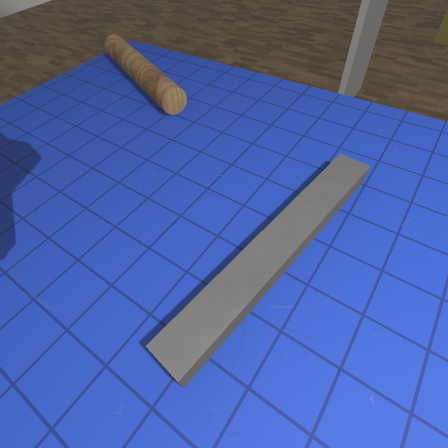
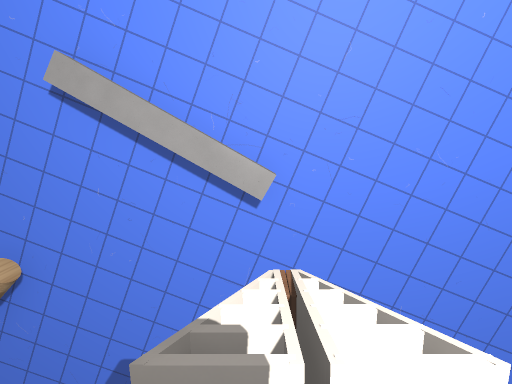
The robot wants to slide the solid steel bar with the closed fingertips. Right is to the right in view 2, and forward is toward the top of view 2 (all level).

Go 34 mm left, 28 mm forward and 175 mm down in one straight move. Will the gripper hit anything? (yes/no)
yes
